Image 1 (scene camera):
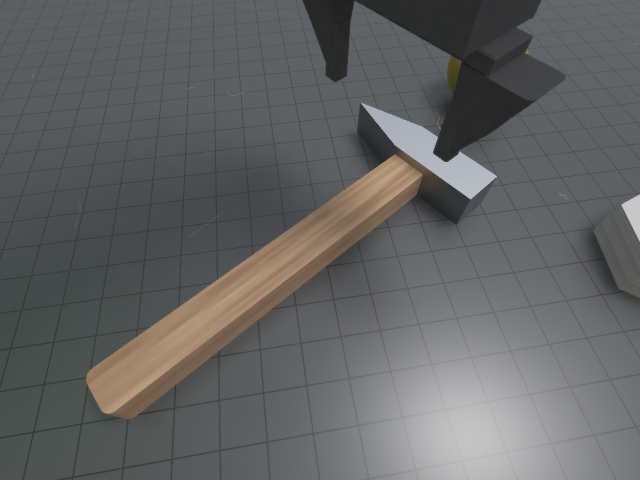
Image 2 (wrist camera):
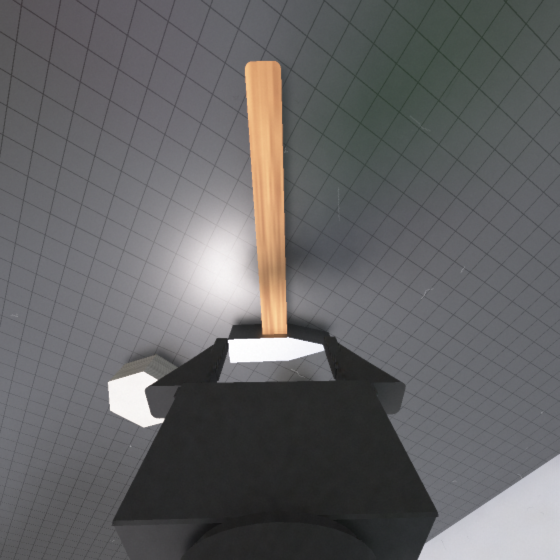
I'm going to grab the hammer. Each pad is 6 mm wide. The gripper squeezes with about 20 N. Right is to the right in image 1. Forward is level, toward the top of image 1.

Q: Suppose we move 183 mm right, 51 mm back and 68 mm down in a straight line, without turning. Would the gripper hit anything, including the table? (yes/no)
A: yes
